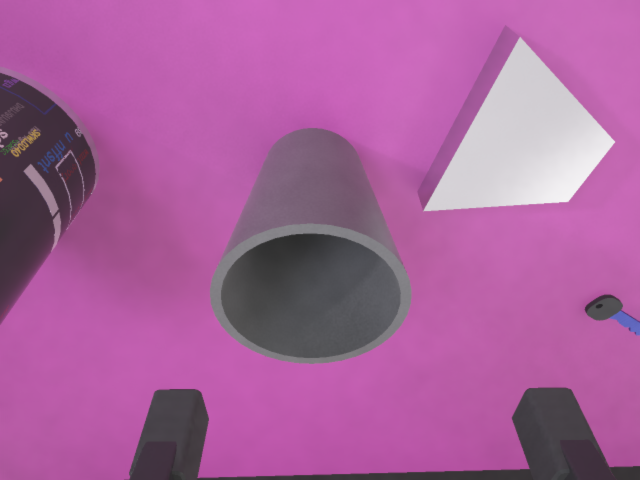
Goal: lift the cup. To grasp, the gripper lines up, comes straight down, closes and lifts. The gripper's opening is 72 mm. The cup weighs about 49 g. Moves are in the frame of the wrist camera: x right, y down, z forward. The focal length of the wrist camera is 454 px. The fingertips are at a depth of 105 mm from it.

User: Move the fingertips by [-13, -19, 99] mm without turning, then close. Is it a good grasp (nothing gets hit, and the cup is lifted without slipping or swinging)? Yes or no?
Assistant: No

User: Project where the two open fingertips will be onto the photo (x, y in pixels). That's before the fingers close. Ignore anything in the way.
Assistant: [232, 282] and [392, 281]
